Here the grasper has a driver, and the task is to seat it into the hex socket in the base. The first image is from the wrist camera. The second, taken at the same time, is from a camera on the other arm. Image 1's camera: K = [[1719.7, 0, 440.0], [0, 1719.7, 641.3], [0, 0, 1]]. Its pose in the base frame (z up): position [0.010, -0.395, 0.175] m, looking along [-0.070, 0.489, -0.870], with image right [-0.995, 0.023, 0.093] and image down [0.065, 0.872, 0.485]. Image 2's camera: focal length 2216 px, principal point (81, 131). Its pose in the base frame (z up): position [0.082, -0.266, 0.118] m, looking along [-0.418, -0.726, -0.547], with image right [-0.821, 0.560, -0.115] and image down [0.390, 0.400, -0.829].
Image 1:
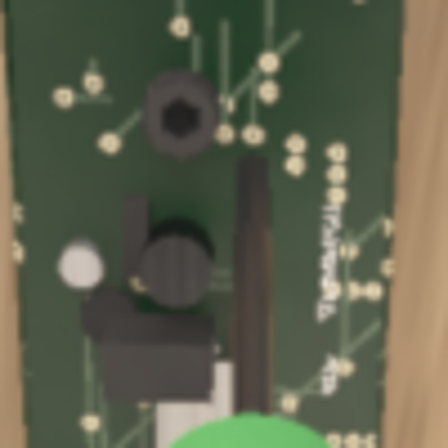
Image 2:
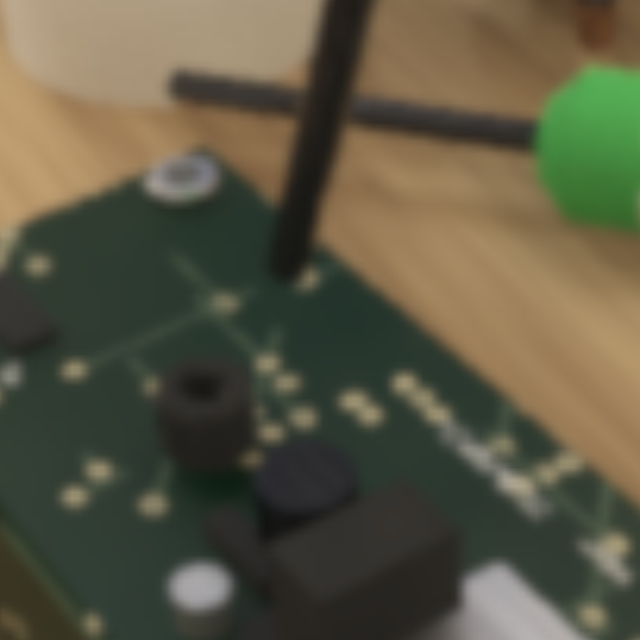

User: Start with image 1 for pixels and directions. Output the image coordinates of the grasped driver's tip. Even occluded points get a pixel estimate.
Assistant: (252, 166)

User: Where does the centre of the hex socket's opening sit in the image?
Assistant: (180, 119)

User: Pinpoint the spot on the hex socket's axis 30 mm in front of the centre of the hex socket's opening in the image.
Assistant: (164, 212)

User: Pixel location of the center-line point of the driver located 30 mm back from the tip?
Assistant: (252, 406)

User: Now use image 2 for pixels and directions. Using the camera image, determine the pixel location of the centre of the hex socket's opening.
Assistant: (203, 385)

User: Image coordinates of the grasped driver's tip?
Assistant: (287, 268)

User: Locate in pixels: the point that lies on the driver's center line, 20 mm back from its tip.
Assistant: (333, 68)

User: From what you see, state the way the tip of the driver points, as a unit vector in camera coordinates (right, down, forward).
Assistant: [-0.06, 0.63, 0.77]

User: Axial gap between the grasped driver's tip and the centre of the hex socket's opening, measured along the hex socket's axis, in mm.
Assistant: 8.0 mm

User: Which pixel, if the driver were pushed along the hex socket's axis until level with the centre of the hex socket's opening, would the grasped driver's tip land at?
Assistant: (295, 362)

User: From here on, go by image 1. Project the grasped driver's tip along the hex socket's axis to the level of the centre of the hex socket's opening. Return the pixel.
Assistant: (252, 144)

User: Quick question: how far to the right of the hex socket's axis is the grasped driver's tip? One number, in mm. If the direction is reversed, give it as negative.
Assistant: 6.1

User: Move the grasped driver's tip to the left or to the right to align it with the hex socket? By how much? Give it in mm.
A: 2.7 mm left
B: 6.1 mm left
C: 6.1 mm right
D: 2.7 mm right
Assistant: B

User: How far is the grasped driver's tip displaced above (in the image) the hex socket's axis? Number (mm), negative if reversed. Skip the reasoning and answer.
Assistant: -2.2

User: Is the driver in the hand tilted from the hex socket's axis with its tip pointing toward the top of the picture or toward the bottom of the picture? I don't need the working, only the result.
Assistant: up

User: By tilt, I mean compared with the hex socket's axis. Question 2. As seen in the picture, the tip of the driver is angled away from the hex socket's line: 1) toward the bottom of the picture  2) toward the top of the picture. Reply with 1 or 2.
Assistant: 2

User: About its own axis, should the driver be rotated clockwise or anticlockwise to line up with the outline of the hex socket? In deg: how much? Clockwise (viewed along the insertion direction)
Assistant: Hard to tell from this view: probably between 24° clockwise and 5° anticlockwise. I'd look again from closer, or from another side.

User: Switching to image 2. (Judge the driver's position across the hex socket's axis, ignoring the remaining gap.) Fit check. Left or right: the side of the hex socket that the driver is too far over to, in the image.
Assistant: Right

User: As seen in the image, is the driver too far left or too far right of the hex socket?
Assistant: Too far right

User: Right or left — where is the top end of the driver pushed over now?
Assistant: It is pushed over to the right.

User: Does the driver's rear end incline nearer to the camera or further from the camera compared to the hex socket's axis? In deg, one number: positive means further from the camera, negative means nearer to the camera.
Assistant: -18
